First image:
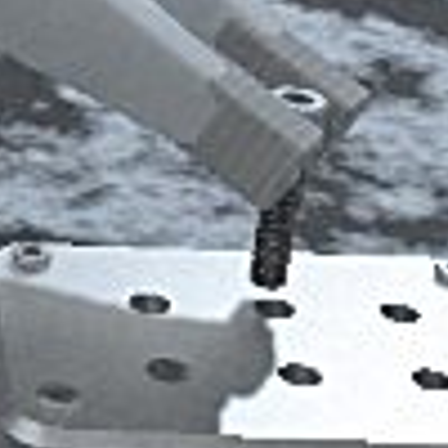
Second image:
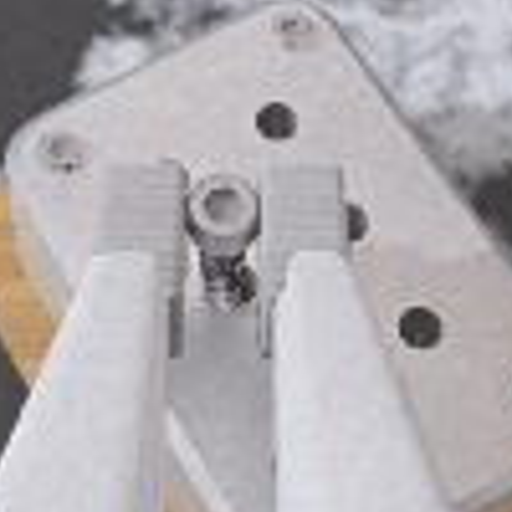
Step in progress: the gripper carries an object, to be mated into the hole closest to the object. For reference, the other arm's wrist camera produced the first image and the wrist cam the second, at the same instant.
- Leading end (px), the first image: [267, 282]
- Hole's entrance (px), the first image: [274, 308]
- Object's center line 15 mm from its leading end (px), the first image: [289, 147]
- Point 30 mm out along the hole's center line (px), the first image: [317, 34]
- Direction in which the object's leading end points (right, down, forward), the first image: [-0.07, 0.92, 0.40]
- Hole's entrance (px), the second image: [236, 284]
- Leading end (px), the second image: [222, 293]
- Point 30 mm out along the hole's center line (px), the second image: [258, 145]
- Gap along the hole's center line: 1.8 mm
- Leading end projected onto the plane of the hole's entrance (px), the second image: [221, 300]
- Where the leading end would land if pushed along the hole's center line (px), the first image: [264, 297]
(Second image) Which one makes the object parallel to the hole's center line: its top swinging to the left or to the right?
Right
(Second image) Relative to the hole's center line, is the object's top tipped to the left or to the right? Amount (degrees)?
3° left
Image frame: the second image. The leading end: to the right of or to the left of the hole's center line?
Left
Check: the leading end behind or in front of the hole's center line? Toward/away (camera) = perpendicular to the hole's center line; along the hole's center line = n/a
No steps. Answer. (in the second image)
In front
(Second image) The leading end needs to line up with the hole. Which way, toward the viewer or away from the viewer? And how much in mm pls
1.8 mm away
